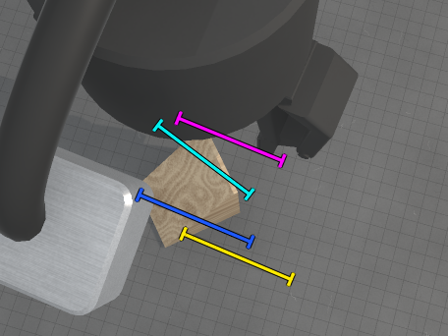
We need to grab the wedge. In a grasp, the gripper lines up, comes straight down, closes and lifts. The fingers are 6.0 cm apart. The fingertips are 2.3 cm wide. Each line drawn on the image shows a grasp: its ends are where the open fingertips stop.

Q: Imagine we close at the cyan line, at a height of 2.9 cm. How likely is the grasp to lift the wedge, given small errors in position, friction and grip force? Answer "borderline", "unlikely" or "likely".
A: likely
